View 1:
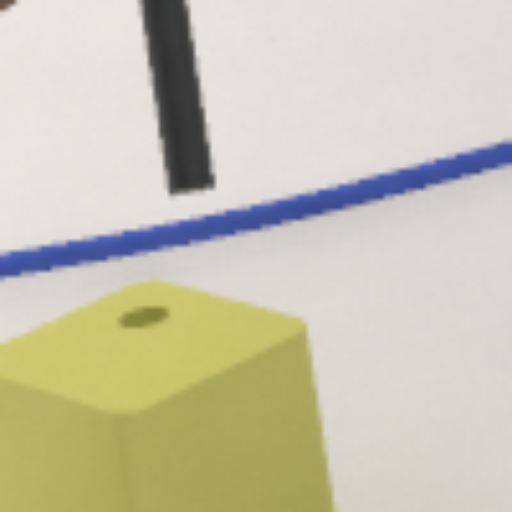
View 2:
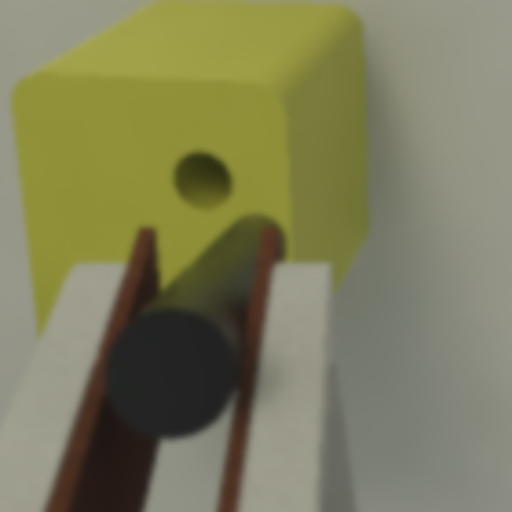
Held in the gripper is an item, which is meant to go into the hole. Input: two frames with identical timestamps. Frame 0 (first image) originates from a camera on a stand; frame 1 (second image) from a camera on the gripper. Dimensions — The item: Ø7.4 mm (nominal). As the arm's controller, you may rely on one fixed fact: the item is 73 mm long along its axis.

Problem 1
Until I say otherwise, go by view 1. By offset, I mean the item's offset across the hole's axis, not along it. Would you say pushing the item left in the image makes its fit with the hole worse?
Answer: No
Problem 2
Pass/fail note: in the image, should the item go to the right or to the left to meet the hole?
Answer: To the left
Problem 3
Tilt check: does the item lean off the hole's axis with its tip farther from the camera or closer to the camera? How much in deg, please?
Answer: Closer, 22.8°
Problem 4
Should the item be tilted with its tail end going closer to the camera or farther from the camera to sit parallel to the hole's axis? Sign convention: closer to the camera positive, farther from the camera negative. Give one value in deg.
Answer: 22.8
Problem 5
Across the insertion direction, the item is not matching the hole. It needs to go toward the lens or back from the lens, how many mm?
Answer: Toward the lens, 6.1 mm.
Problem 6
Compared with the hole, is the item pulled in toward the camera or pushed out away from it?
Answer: Pushed out
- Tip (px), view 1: (192, 191)
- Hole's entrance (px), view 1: (143, 317)
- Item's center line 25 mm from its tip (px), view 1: (168, 32)
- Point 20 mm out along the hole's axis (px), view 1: (124, 194)
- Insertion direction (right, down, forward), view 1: [0.13, 0.98, 0.16]
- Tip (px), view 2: (255, 246)
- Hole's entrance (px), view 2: (202, 181)
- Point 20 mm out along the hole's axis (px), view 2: (142, 243)
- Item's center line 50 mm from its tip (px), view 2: (211, 312)
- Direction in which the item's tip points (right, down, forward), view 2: [-0.04, -0.01, 1.00]
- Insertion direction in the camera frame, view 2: [0.20, -0.31, 0.93]
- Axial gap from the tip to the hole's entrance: 0.0163 m
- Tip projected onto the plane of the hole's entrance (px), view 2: (294, 194)
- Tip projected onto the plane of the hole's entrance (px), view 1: (207, 290)
